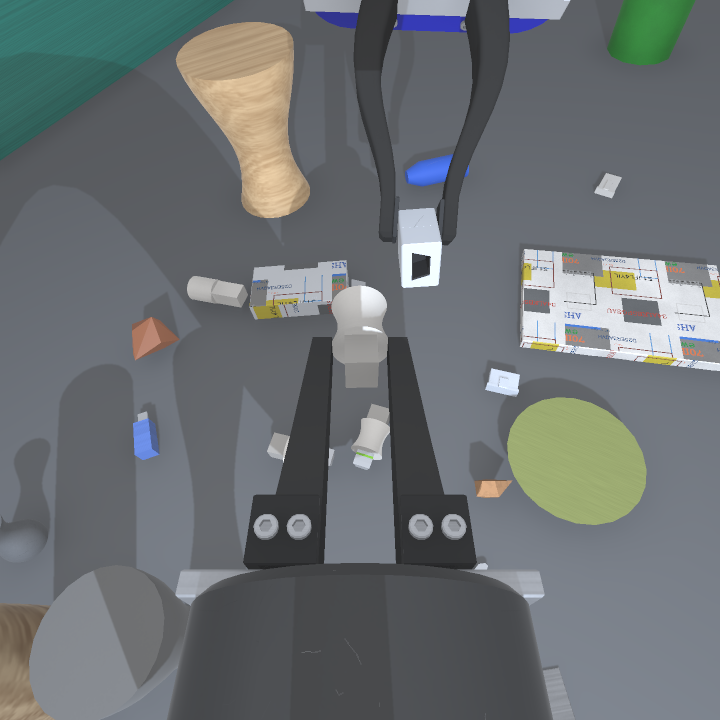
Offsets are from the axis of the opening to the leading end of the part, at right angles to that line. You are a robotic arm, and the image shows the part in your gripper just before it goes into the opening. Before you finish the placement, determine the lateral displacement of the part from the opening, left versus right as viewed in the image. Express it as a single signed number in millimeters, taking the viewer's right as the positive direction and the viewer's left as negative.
-25.9 mm

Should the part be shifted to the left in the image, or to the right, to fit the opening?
It should be shifted to the right.

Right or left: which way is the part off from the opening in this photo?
It's off to the left.

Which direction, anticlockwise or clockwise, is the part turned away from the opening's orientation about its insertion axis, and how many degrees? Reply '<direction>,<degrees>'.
clockwise,4.3
